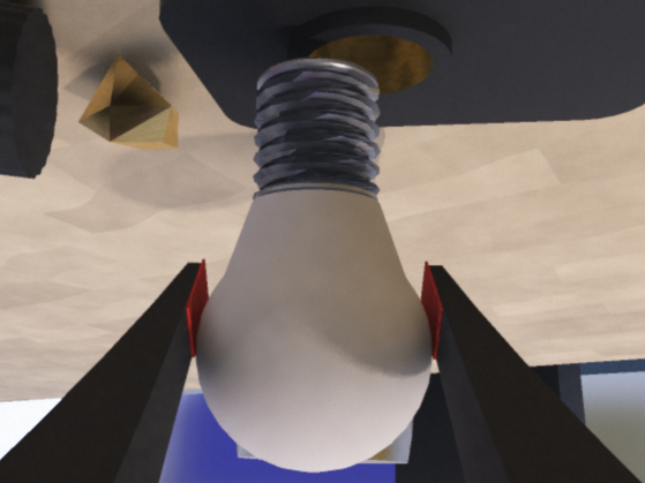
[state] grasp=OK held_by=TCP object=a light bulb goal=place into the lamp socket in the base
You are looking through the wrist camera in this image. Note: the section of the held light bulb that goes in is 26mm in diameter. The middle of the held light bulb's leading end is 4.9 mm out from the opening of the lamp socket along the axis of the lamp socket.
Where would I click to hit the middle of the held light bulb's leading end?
(317, 84)

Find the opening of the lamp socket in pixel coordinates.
(368, 68)

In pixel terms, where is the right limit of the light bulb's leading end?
(374, 84)

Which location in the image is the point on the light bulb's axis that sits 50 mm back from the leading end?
(314, 325)

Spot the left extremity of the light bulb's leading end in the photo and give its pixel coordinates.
(261, 84)

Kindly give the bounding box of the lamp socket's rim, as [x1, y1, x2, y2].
[305, 35, 433, 95]

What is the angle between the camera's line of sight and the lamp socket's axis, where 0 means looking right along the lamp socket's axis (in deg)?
64 degrees

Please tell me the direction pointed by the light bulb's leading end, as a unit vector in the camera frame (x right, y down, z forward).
[0.01, -0.99, 0.12]

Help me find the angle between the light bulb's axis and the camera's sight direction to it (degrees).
65 degrees

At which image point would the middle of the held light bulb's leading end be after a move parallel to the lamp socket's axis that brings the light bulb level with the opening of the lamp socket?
(317, 61)

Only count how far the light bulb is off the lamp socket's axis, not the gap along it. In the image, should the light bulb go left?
No

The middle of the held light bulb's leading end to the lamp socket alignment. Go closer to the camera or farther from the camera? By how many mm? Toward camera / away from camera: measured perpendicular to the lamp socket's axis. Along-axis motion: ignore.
farther, 3 mm

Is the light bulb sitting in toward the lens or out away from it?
in
